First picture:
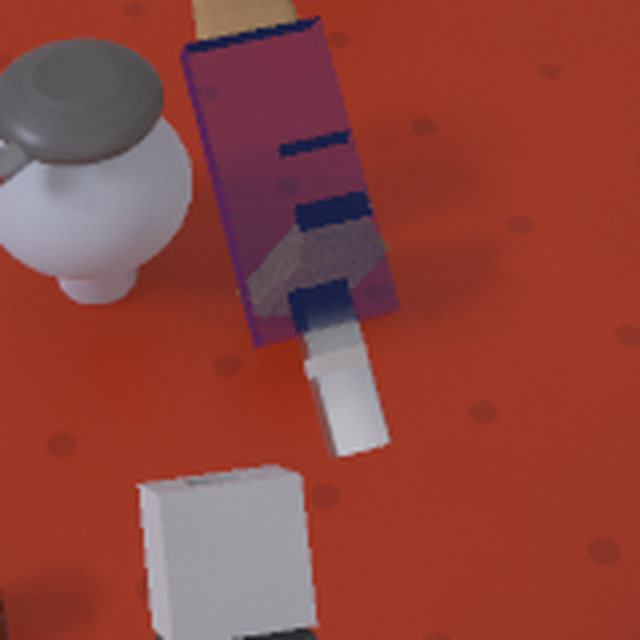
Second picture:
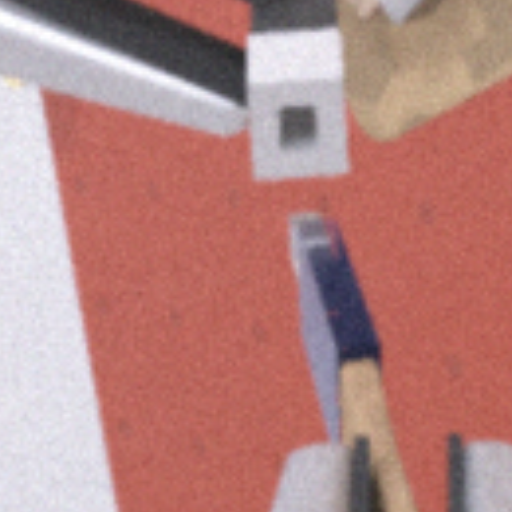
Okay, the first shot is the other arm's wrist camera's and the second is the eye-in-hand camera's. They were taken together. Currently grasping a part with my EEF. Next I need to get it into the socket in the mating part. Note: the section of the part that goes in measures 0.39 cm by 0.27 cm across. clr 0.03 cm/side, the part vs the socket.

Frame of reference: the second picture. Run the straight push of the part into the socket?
No. Swing the part's back end 7° left and 7° away from the camera, pivoting on its tip. Move the part 9.9 mm towards the camera. Then guide it straight in.
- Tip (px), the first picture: (360, 451)
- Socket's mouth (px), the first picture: (217, 479)
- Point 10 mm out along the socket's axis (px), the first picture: (201, 327)
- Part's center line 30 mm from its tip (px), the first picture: (249, 35)
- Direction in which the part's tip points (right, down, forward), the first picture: [0.26, 0.94, -0.21]
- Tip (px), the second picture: (304, 232)
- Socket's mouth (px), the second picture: (298, 129)
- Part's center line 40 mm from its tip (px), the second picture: (385, 490)
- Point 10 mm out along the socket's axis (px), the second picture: (299, 189)
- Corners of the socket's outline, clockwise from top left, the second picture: (277, 107), (315, 104), (318, 150), (281, 153)
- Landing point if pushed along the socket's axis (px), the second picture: (304, 229)
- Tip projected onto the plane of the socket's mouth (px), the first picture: (361, 459)
